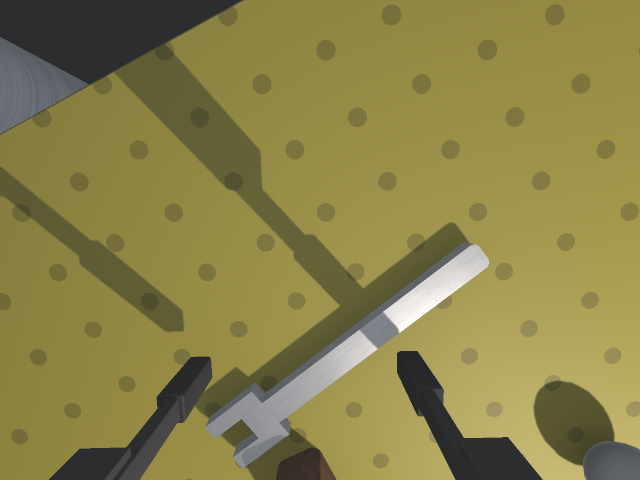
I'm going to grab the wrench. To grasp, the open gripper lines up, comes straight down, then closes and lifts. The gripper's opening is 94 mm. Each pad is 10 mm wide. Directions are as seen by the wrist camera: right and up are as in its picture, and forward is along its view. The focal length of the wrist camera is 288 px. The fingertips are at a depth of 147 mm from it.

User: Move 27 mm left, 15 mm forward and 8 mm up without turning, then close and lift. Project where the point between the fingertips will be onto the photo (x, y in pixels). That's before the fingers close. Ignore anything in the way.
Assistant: [256, 340]

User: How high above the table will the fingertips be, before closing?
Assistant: 1 mm

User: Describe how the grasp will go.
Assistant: A finger hits the wrench on the way in.

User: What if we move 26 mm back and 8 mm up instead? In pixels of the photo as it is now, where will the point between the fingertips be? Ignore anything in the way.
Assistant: [300, 373]
